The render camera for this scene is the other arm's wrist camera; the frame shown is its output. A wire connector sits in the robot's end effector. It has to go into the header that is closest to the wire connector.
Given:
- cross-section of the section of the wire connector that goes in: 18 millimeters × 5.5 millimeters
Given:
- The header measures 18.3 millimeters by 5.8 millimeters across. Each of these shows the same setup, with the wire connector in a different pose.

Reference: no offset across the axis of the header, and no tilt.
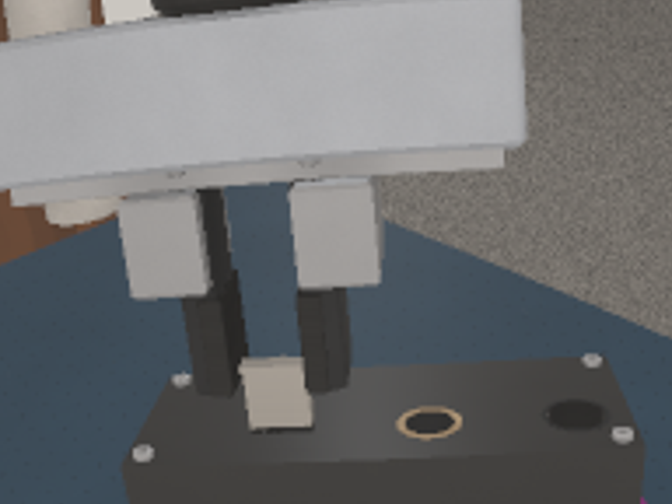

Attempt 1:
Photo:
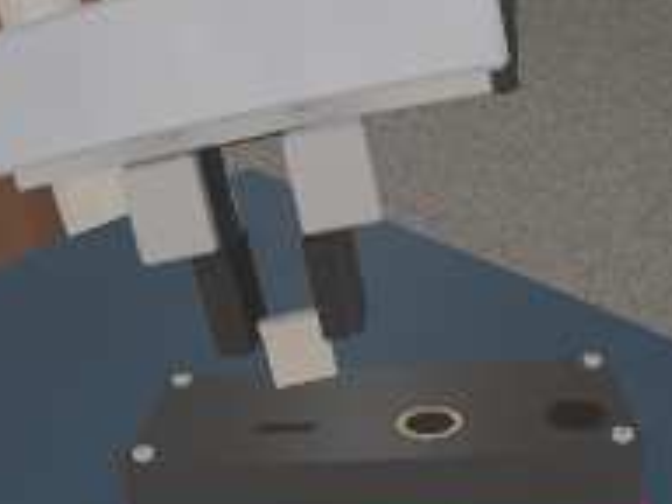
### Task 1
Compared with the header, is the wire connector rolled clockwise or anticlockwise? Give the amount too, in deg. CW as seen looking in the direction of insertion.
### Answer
Anticlockwise, 9.8 degrees

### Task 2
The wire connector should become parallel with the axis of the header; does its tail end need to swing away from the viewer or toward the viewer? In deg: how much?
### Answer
Toward, 1.6 degrees
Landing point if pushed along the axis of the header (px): (310, 416)

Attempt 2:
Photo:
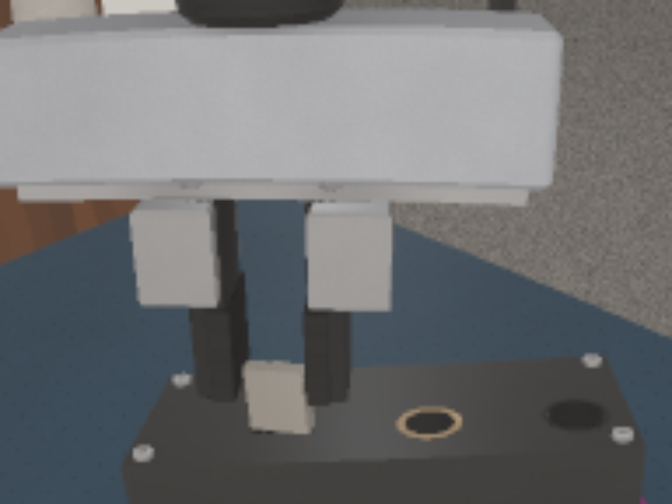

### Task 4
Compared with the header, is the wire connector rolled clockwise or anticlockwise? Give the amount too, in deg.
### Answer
Clockwise, 16.4 degrees

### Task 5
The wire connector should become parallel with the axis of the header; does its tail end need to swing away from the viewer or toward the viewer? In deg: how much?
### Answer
0.0 degrees
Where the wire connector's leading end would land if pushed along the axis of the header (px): (283, 428)

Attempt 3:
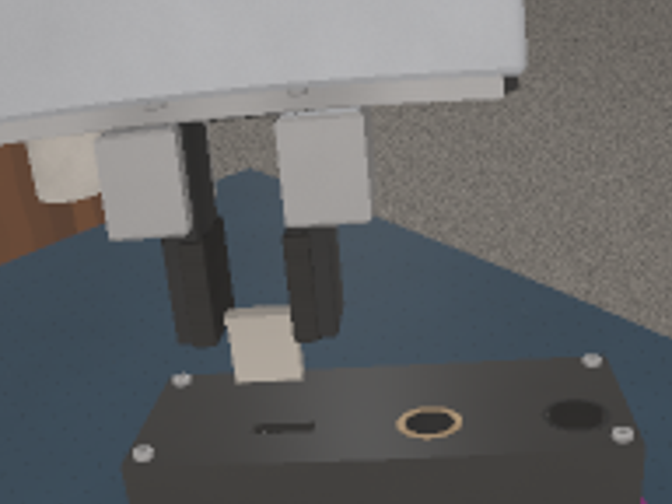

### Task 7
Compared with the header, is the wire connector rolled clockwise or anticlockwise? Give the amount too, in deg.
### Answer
0.0 degrees

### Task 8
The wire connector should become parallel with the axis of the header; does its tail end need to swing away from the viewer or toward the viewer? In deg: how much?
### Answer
Away, 2.0 degrees
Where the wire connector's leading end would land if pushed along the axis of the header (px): (279, 441)

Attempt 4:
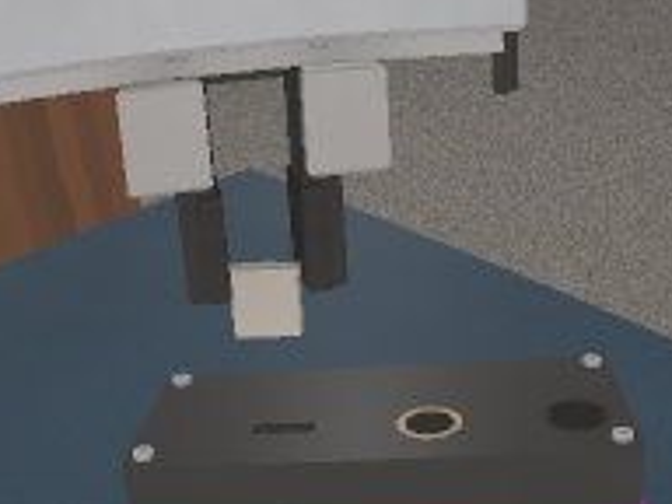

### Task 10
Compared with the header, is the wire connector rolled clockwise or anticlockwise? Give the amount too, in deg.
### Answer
Clockwise, 0.8 degrees

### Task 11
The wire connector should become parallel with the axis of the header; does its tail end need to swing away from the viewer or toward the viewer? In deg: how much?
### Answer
Away, 1.5 degrees
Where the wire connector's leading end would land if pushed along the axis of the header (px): (282, 431)

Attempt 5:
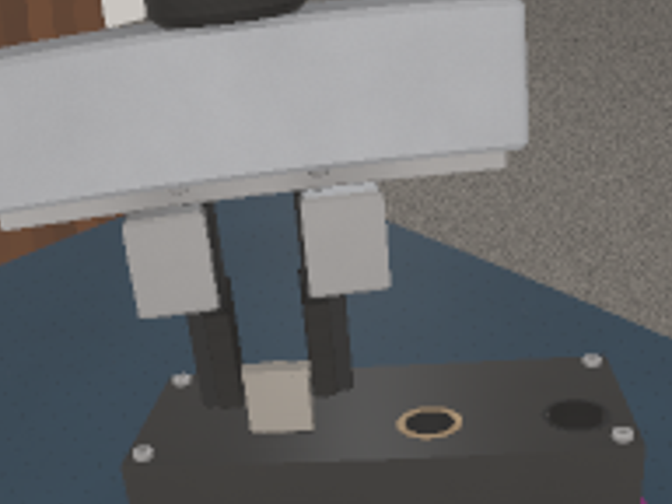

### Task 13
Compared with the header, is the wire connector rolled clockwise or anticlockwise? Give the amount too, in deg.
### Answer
0.0 degrees

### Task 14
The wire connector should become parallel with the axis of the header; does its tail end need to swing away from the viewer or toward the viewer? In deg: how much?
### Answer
0.0 degrees
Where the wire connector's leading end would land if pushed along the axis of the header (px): (283, 428)

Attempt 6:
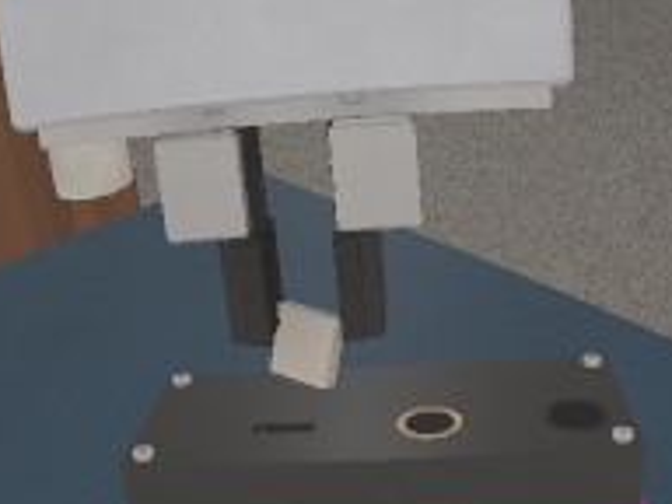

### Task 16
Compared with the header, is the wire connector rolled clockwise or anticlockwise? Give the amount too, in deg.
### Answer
Clockwise, 26.4 degrees

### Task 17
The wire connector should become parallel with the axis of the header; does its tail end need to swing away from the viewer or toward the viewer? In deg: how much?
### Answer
Toward, 8.2 degrees
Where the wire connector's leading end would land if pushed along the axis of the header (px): (308, 433)
